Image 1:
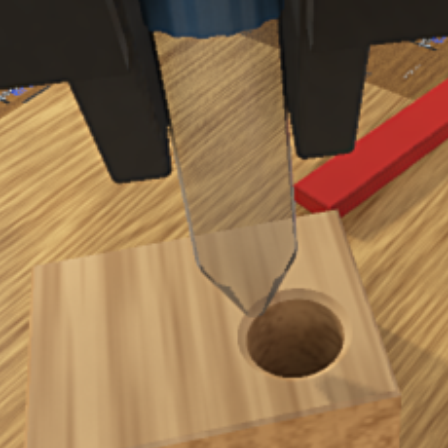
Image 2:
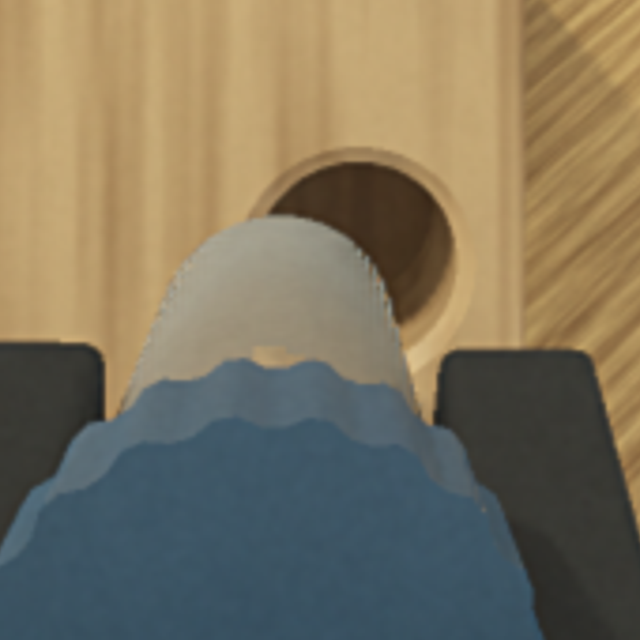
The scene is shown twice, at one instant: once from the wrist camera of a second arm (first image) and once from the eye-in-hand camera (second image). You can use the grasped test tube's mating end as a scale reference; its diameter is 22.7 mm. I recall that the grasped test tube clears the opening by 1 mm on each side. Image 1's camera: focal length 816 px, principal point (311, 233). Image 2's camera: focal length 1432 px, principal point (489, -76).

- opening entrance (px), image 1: (294, 332)
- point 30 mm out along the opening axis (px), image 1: (285, 248)
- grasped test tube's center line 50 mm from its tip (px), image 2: (270, 432)
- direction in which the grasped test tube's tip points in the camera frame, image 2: [-0.13, 0.03, 0.99]
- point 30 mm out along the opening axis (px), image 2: (364, 329)
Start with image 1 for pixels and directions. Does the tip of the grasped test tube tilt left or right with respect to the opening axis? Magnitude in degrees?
left, 1°
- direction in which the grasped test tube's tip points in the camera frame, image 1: [0.04, 0.70, 0.71]
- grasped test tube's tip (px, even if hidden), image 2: (278, 287)
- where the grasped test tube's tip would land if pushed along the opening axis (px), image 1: (259, 338)
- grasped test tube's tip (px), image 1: (254, 308)
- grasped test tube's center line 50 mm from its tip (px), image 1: (231, 143)
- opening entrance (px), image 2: (356, 267)
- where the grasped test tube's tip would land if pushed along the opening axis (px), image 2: (280, 266)
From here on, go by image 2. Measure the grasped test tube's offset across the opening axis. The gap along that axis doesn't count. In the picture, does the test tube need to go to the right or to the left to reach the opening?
It needs to go to the right.
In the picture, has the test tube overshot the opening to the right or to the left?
It has overshot to the left.
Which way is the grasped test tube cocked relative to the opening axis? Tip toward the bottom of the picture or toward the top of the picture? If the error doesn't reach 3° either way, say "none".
none
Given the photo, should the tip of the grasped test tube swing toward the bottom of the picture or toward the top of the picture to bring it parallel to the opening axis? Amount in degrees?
0°
